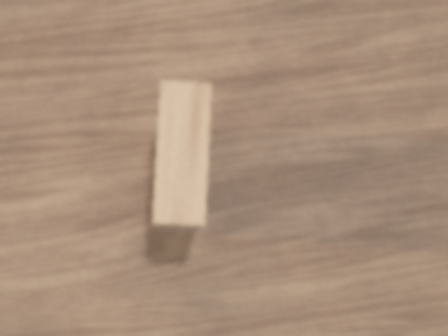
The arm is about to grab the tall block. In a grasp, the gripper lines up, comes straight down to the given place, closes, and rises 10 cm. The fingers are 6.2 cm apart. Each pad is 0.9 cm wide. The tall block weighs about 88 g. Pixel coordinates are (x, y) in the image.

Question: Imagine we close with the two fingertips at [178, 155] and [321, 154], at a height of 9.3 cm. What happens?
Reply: A finger hits the tall block on the way in.
